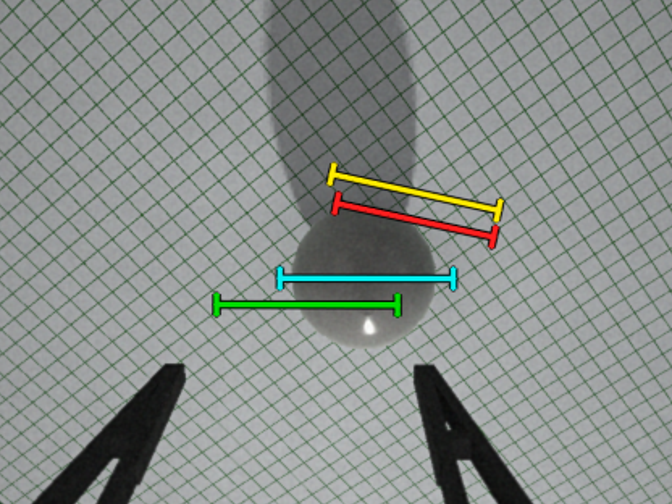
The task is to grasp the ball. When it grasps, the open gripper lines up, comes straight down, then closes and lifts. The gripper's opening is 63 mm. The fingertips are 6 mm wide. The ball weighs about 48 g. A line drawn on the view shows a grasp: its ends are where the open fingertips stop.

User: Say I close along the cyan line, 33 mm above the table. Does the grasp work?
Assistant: Yes.
